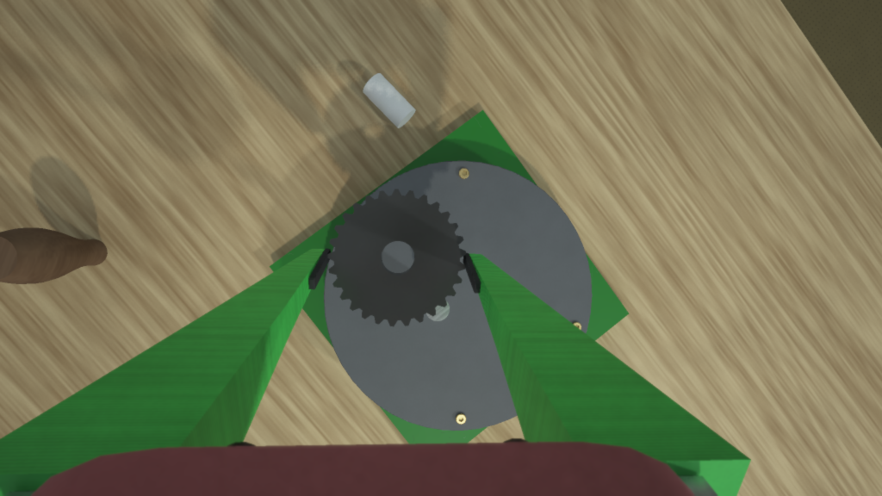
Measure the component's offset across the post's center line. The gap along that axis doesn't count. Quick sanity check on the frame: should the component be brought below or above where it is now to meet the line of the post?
Below
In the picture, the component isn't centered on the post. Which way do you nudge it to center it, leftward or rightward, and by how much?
Rightward, 17 mm
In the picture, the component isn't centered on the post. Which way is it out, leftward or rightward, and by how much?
Leftward, 17 mm
